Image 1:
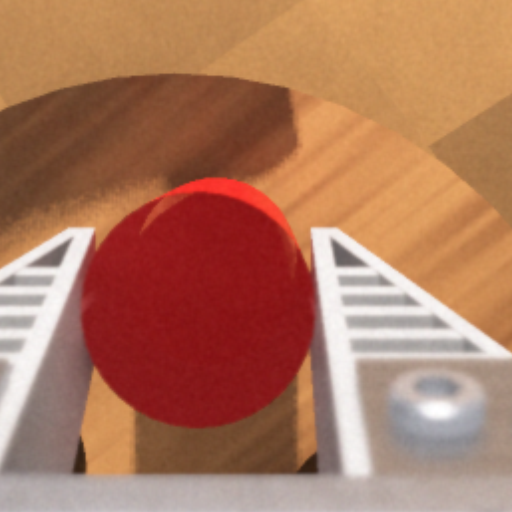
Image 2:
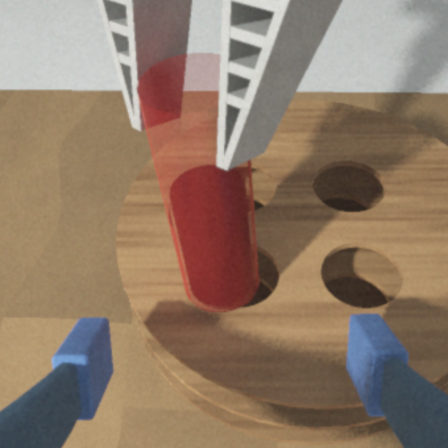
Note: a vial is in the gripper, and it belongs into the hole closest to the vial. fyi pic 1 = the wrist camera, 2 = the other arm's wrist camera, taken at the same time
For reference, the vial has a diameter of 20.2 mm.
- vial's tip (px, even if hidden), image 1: (216, 257)
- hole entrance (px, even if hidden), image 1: (208, 306)
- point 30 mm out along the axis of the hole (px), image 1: (173, 329)
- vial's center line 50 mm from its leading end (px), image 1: (202, 297)
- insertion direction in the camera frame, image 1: [0.09, 0.07, 0.99]
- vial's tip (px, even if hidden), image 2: (221, 284)
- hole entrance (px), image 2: (239, 273)
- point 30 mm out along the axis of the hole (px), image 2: (237, 198)
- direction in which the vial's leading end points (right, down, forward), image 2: [0.09, 0.62, 0.78]
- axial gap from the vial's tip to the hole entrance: 1 mm
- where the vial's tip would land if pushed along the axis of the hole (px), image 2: (222, 286)
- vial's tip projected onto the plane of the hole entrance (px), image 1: (217, 257)
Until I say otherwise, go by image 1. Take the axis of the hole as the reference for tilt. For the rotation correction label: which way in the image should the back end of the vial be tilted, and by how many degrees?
Left, 5°
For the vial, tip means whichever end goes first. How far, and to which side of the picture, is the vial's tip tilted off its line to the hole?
5° to the left
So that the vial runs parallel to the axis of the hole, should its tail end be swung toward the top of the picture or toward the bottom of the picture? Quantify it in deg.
up, 1 degree
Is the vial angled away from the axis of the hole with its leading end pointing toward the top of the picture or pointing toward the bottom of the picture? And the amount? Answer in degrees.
up, 1 degree
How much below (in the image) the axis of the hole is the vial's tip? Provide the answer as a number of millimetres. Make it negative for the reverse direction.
-6
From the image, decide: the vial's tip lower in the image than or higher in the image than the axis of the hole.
higher
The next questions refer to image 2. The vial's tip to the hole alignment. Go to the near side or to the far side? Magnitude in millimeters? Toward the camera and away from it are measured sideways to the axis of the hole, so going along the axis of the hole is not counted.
far side, 4 mm
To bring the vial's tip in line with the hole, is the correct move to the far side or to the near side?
far side
